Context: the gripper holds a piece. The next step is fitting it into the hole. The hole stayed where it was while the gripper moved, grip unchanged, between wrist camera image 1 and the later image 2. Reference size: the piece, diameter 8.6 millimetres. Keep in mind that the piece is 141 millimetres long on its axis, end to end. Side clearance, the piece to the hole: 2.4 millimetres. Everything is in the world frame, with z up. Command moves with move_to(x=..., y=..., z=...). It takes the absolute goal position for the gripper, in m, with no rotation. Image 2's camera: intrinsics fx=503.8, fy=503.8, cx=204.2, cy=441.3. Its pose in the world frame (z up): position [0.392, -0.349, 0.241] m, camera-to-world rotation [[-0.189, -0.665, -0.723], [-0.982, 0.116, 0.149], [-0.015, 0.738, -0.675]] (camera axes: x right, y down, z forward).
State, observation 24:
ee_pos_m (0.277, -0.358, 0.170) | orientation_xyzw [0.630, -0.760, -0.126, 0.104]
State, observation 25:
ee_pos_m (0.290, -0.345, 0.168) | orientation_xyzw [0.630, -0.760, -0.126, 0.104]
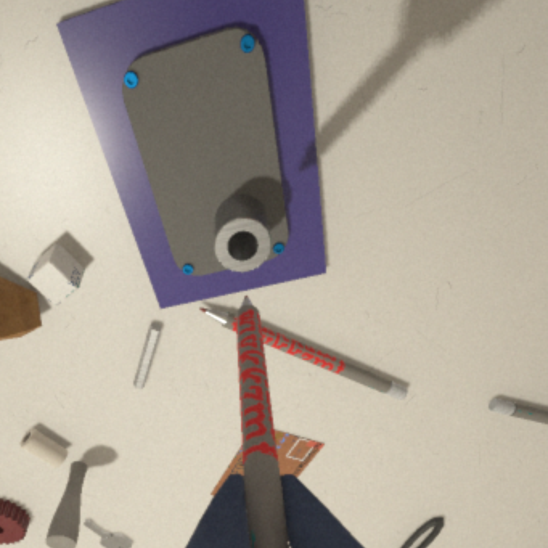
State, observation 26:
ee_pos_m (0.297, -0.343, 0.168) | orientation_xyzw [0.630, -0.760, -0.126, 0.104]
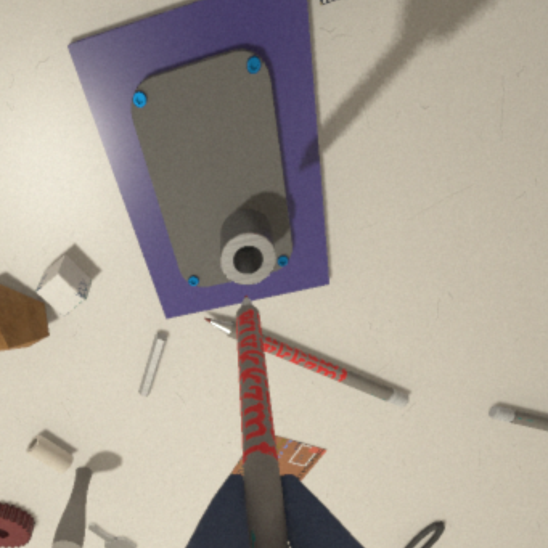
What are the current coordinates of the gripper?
(0.297, -0.343, 0.168)
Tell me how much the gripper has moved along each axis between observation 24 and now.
(0.020, 0.015, -0.002)
